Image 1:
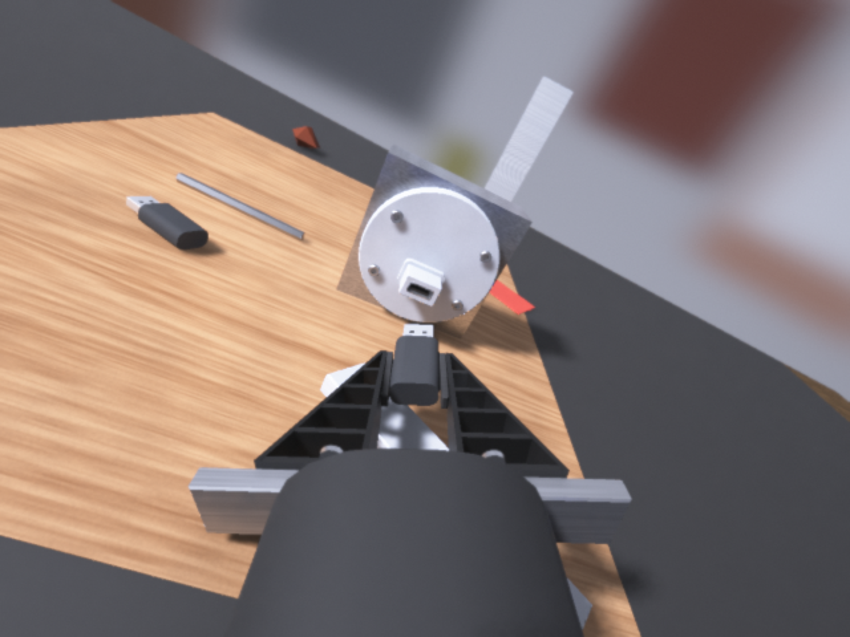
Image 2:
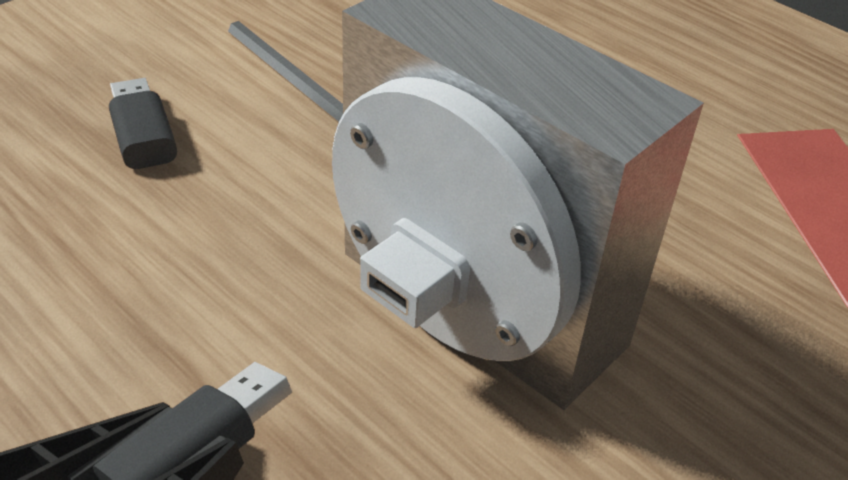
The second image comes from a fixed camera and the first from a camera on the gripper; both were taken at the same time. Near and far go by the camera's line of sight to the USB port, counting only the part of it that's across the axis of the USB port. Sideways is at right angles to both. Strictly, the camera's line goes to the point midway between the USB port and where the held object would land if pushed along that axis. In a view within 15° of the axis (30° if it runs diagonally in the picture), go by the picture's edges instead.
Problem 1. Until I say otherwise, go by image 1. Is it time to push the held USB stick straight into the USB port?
No. Turn the held USB stick 22° clockwise, as seen from its tail end. Then slide it straight in.
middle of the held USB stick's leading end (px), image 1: (418, 328)
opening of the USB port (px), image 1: (420, 291)
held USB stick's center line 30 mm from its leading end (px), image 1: (415, 375)
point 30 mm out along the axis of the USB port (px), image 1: (418, 322)
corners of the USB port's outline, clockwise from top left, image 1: (410, 282), (433, 291), (429, 299), (406, 290)
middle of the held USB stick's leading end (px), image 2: (274, 376)
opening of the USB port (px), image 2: (387, 293)
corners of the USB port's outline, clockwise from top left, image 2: (369, 272), (406, 299), (406, 313), (369, 287)
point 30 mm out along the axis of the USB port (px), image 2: (292, 363)
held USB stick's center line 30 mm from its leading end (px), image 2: (159, 463)
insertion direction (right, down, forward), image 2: [0.68, -0.48, 0.56]
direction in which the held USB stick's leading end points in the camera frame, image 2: [0.68, -0.50, 0.54]
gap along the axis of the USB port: 35.4 mm
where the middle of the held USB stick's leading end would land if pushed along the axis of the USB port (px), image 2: (387, 293)
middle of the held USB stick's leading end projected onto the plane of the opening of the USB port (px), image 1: (420, 291)
